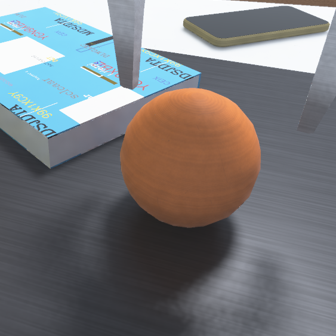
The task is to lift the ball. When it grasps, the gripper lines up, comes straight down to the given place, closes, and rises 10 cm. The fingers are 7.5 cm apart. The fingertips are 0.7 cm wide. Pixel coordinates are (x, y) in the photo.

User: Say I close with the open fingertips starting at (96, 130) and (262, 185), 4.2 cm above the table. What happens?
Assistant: It slips out of the fingers as they lift.
